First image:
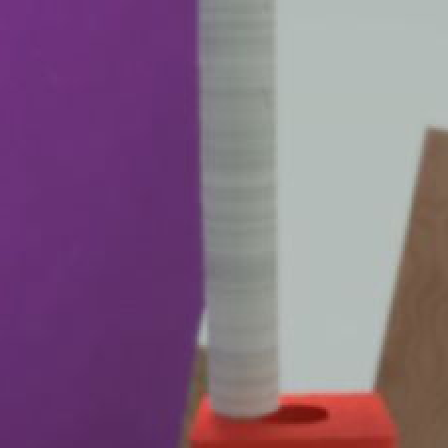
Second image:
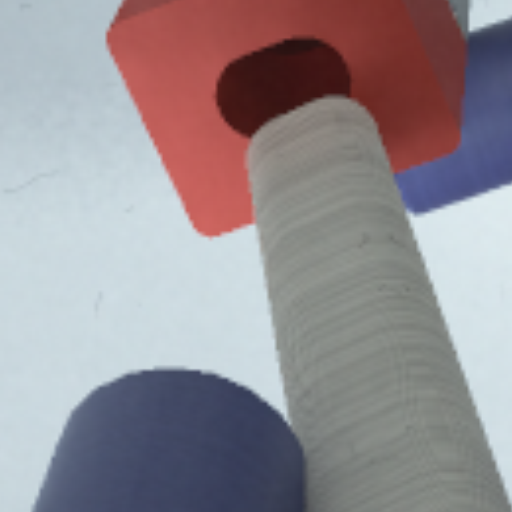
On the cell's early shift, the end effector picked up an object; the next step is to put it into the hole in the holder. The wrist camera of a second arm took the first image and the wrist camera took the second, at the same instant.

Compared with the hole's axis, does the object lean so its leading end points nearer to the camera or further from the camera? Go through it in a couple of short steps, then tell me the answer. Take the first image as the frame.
If it were straight, the object would be seen about 79° from end-on
It's seen about 68° from end-on
Its rear end leans 79 - 68 = 11° nearer to the camera, so its leading end points further from the camera
Final answer: further
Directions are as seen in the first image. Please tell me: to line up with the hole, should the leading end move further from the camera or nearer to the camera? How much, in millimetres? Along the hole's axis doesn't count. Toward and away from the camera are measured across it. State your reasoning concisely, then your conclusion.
The first image: leading end at (245, 404), hole at (292, 414)
The second image: leading end at (311, 146), hole at (283, 89)
Let g be the gap along the axis, d the offset away from the first image's camera, and s the offset to the right in the first image
s ≈ -4.1 mm
In the first image it looks 0.9 mm out along the axis: 0.98 g + 0.2 d = 0.9
In the second image it looks 2.8 mm across the axis (right is positive): -0.78 d - 0.63 s = 2.8
Solving: g = 1.0 mm, d = -0.3 mm
Final answer: further, 0.3 mm
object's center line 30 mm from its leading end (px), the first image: (238, 52)
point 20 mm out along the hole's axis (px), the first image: (288, 182)
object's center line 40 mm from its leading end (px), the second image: (377, 403)
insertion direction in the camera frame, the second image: [0.02, -0.31, 0.95]
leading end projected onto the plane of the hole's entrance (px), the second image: (313, 140)
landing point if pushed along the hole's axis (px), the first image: (245, 416)
